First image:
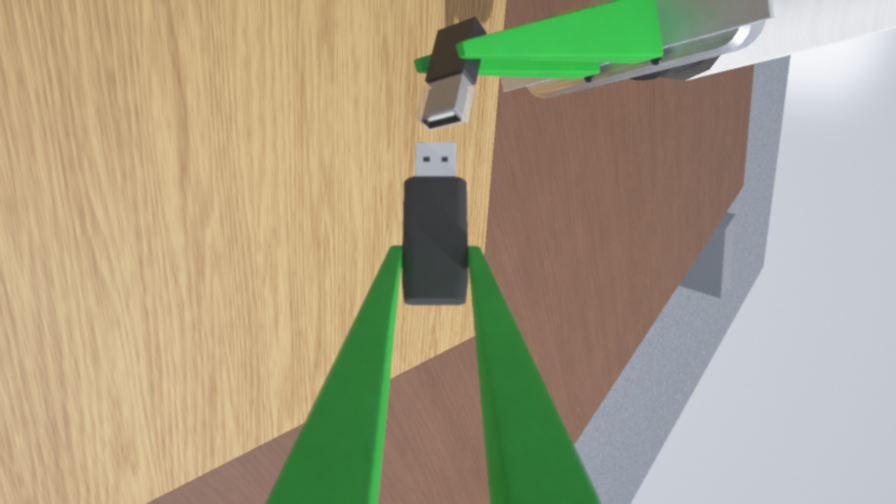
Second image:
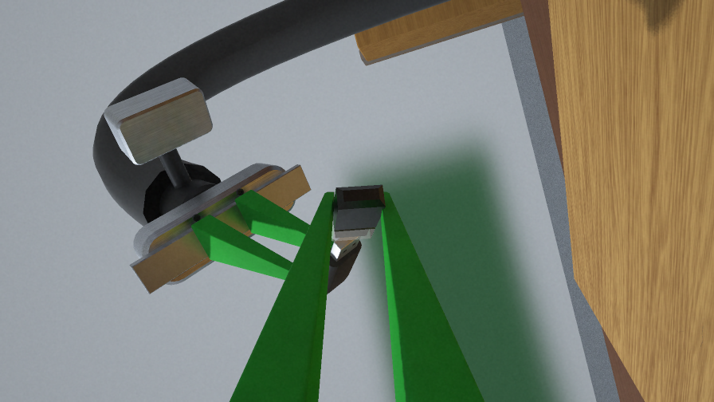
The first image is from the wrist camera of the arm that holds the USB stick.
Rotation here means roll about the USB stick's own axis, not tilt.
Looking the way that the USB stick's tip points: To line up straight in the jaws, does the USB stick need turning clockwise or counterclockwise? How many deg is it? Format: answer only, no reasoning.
0 deg
